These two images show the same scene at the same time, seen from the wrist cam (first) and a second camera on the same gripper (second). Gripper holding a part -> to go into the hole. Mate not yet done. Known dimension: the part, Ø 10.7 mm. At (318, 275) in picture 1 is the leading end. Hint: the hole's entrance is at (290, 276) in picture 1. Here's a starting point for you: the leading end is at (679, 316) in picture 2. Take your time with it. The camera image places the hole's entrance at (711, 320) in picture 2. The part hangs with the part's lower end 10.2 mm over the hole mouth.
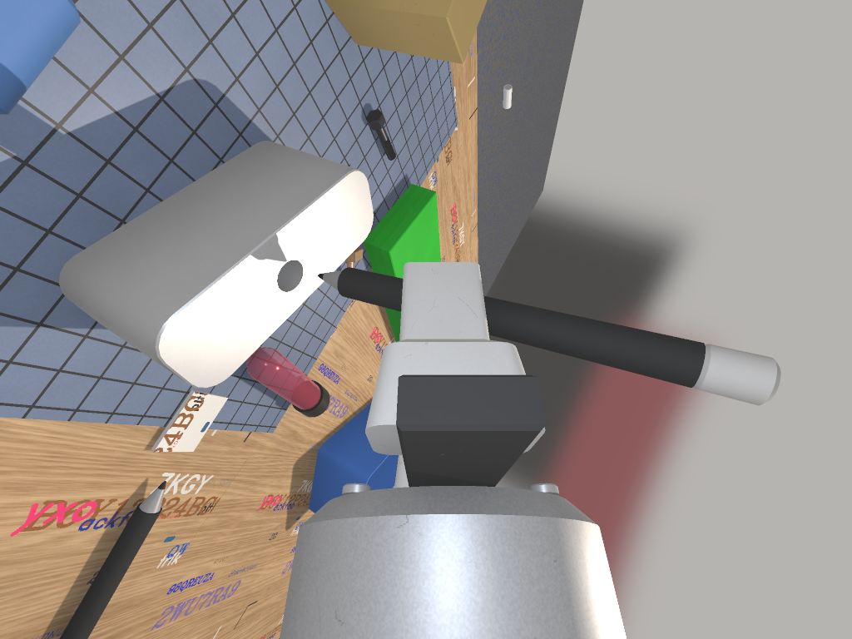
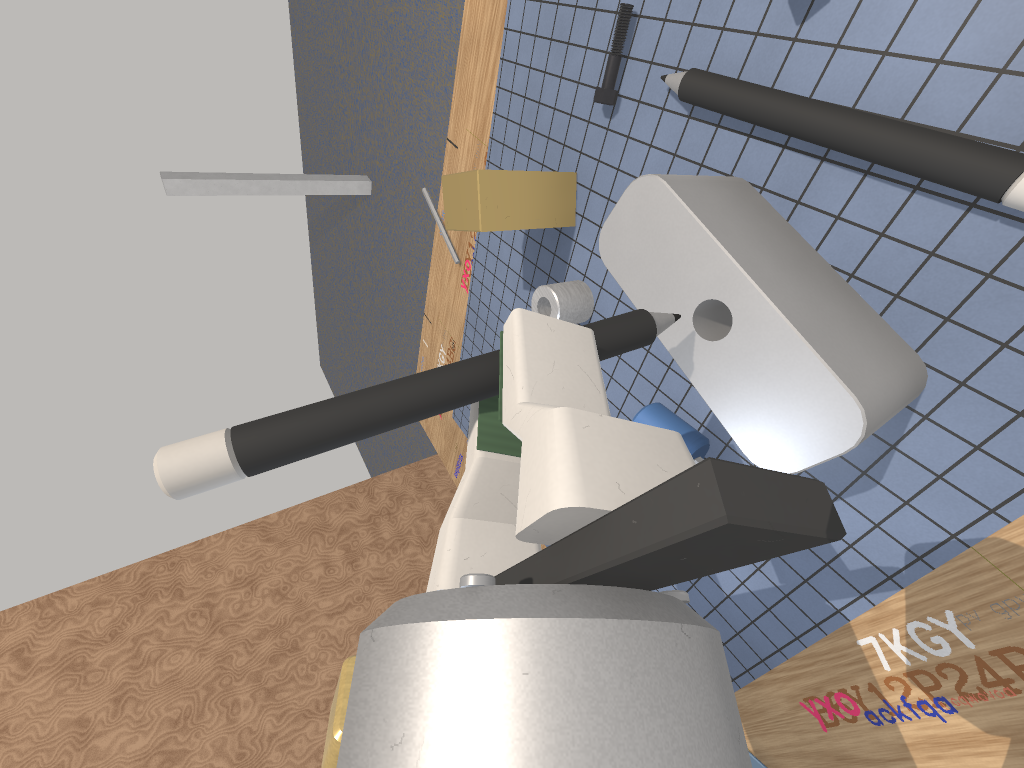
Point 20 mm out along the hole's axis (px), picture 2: (671, 332)
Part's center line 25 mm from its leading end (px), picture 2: (611, 337)
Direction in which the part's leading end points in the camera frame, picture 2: [0.89, -0.29, 0.35]
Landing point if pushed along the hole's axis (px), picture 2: (699, 310)
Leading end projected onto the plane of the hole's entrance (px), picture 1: (298, 266)

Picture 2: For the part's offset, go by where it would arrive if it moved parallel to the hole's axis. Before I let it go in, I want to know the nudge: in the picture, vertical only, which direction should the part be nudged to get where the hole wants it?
Down

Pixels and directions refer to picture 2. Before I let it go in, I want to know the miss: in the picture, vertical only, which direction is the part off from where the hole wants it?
Up

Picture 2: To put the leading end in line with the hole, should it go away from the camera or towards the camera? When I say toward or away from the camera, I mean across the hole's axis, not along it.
Towards

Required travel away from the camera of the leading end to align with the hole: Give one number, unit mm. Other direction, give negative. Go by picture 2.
-3

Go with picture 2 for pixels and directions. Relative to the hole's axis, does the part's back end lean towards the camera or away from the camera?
Away

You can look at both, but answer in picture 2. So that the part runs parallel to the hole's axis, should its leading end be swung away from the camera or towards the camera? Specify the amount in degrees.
11 deg away
